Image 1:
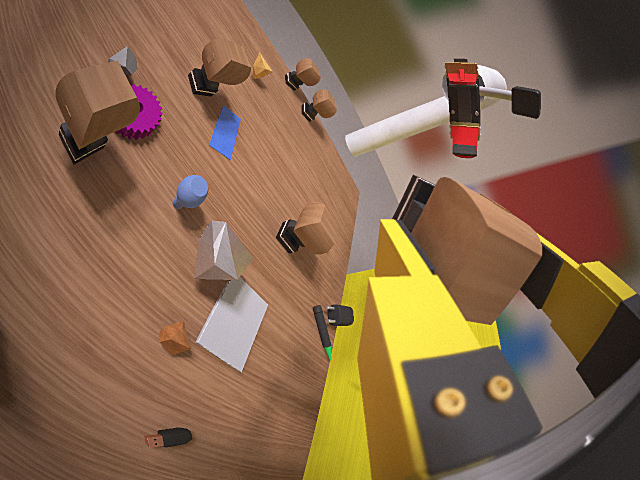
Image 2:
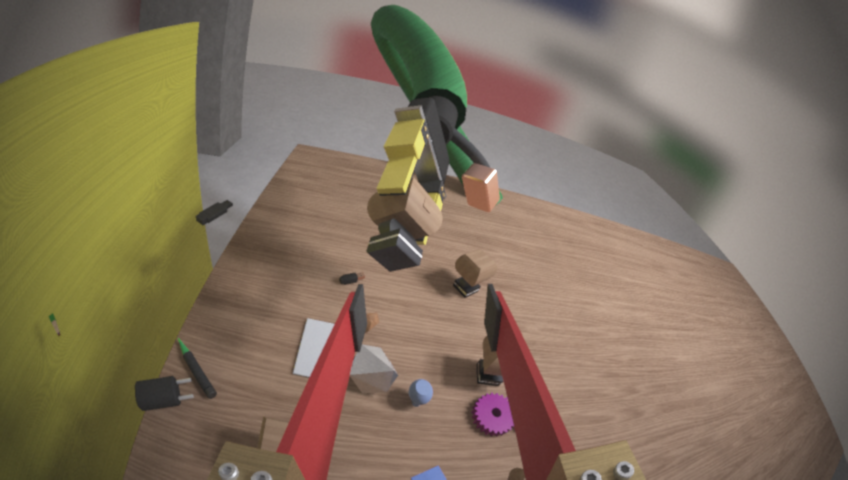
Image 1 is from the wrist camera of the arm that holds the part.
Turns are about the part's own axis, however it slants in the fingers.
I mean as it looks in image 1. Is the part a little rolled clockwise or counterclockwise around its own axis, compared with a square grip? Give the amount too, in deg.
19.3 degrees clockwise
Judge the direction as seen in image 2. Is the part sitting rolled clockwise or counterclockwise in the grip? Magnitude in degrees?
19.3 degrees counterclockwise
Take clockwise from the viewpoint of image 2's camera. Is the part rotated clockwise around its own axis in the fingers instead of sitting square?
No
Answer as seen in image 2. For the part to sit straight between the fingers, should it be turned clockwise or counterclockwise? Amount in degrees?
19.3 degrees clockwise
